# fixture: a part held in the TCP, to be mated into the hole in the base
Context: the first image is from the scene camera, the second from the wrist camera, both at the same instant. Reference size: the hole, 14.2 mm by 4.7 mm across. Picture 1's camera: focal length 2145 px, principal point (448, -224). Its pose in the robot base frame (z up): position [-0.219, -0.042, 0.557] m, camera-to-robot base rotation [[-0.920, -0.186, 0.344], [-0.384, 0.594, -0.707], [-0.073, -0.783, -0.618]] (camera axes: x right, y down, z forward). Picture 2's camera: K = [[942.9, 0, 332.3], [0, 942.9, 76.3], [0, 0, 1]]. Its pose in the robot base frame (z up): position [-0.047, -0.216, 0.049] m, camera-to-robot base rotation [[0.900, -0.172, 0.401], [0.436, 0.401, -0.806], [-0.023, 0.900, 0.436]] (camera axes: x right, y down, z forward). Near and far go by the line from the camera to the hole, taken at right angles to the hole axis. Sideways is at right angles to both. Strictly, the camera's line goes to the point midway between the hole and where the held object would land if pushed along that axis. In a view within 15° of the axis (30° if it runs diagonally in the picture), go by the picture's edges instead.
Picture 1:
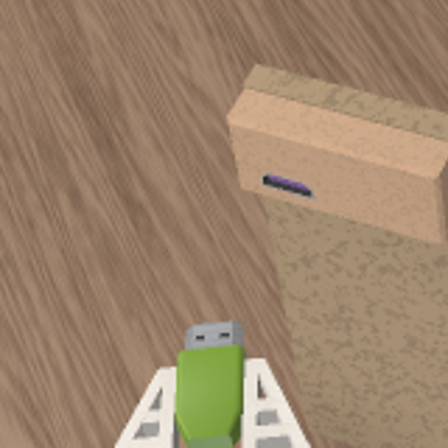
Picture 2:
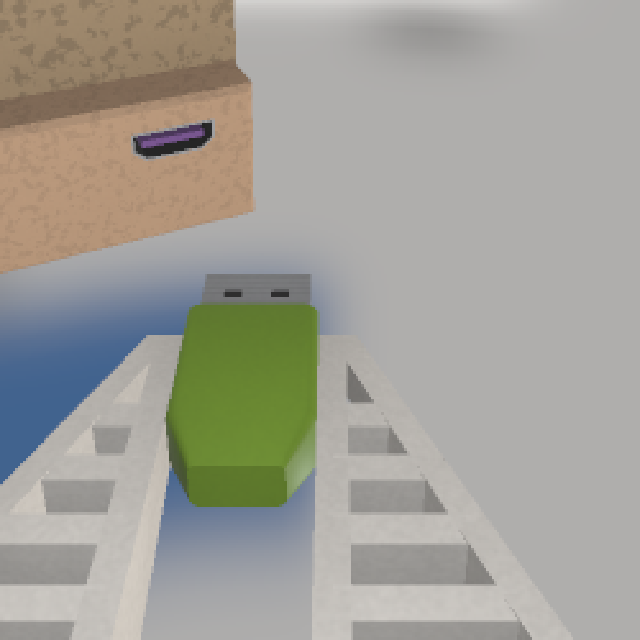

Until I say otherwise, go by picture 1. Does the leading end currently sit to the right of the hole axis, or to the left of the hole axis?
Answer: right
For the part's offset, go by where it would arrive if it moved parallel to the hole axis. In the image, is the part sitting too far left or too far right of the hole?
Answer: Right
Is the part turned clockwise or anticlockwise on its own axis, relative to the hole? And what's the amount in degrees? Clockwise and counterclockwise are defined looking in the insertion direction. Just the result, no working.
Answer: anticlockwise, 1°
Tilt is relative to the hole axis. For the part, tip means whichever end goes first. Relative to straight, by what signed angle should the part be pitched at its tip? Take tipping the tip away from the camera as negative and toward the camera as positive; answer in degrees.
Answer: +11°
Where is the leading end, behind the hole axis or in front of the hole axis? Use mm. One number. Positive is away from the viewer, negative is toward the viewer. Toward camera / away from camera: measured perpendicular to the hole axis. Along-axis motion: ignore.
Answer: 0.7
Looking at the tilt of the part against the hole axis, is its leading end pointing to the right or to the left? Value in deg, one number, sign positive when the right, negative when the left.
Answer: -23
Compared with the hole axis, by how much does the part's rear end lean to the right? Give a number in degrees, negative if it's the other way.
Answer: 23
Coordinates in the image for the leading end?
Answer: (214, 327)
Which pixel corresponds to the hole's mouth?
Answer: (287, 185)
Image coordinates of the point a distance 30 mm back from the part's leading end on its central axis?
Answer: (210, 433)
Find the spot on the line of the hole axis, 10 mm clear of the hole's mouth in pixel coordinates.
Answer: (270, 213)
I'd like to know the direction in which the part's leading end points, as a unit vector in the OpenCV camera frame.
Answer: [-0.06, -0.63, 0.78]
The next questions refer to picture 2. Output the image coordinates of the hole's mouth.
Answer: (174, 140)
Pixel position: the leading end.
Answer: (259, 286)
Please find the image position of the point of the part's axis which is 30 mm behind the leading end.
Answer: (239, 463)
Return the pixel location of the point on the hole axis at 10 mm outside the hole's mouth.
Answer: (192, 168)
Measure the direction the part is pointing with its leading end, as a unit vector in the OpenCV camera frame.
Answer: [0.00, -0.42, 0.91]
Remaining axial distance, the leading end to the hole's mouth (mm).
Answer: 45.7 mm
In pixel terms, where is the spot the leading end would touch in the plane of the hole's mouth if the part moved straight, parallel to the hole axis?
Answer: (161, 134)
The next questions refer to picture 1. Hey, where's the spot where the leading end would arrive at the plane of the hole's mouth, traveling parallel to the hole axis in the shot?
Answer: (295, 191)
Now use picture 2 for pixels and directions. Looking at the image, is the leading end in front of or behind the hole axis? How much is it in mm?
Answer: in front, 2.5 mm
